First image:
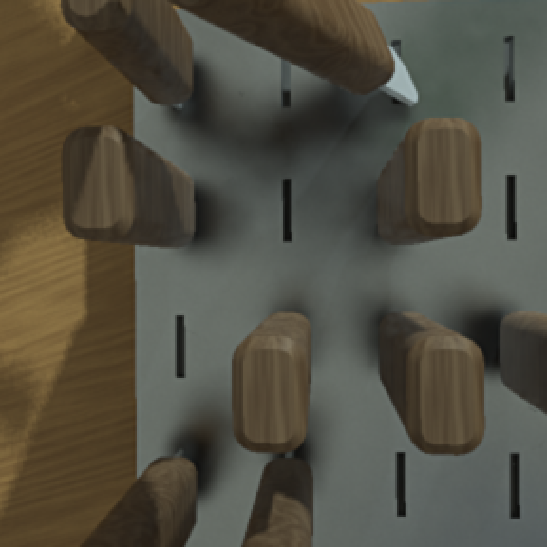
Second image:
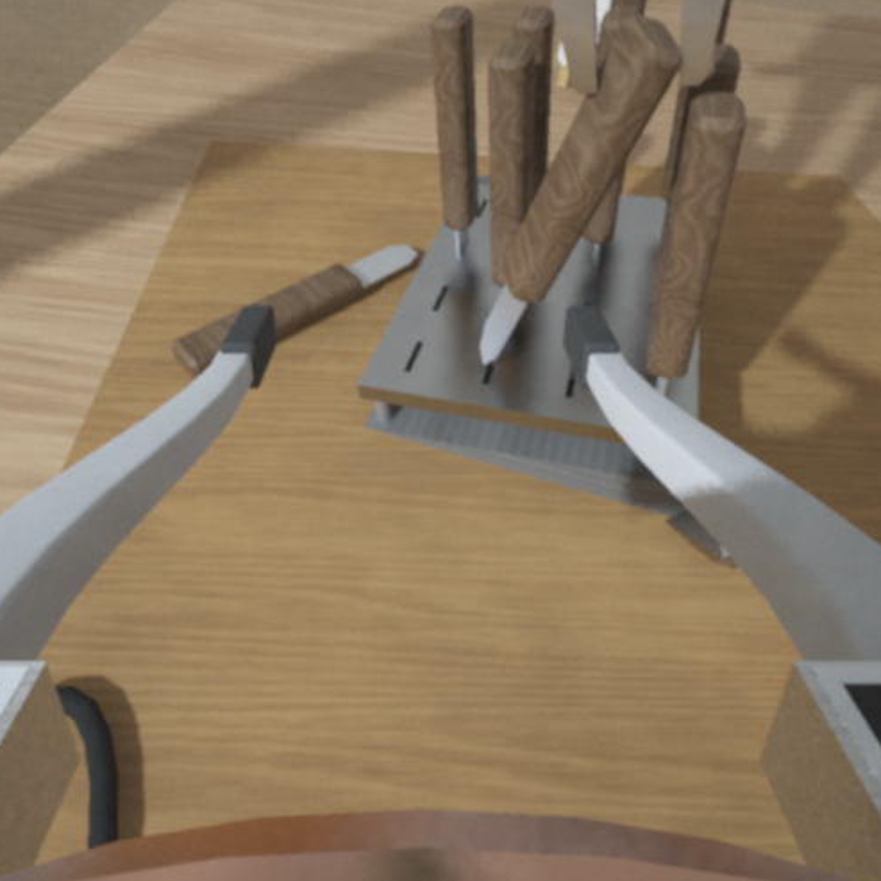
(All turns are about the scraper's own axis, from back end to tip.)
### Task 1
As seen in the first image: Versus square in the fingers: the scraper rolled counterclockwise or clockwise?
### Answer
Counterclockwise
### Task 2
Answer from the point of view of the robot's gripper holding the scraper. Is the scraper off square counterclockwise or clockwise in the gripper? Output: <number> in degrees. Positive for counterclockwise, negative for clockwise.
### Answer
22
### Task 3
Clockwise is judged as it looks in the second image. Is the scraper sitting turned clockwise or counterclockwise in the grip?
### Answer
Counterclockwise
